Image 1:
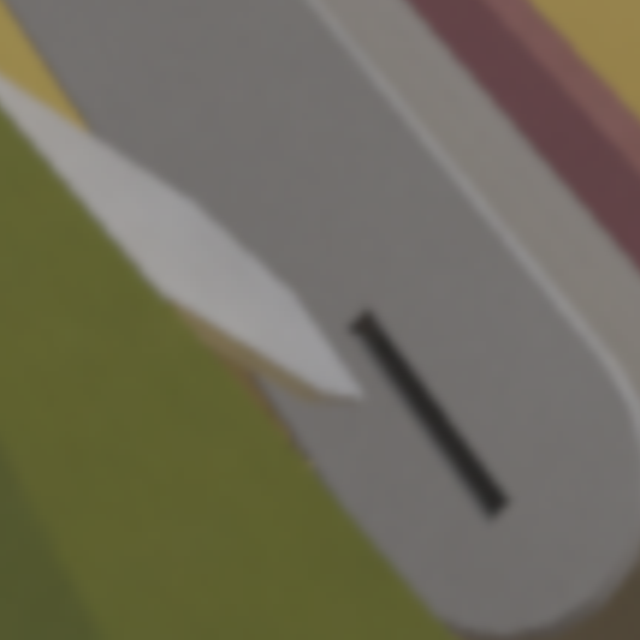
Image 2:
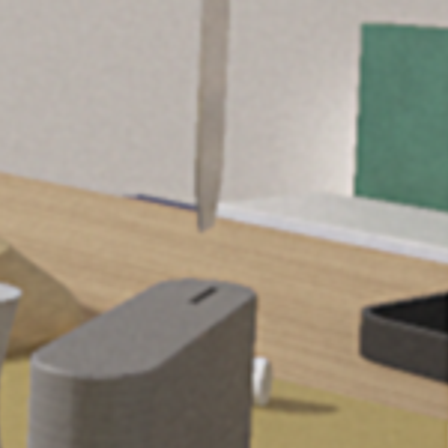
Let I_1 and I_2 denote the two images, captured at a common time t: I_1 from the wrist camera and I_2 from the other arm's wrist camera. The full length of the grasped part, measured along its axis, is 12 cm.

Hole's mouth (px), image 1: [425, 412]
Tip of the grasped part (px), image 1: [324, 348]
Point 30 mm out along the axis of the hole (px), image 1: [134, 230]
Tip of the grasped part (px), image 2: [206, 229]
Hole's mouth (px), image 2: [203, 295]
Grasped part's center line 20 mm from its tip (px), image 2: [211, 109]
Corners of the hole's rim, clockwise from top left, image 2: [185, 302], [210, 286], [221, 288], [197, 304]
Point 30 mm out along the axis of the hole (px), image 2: [212, 116]
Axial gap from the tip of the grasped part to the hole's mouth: 11.1 mm
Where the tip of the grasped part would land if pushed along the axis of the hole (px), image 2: [203, 295]
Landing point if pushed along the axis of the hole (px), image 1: [425, 411]
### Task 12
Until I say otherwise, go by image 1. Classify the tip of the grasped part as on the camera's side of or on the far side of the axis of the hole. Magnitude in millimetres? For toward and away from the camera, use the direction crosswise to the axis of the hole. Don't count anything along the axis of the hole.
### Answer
0.0 mm
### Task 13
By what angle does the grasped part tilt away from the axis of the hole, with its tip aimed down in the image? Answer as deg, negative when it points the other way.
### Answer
0
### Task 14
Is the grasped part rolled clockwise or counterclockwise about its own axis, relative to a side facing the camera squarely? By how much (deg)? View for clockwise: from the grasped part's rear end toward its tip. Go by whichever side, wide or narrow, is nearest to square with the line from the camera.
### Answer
21 degrees clockwise
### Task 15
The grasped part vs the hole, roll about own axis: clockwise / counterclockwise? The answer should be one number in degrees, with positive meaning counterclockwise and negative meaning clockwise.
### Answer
0
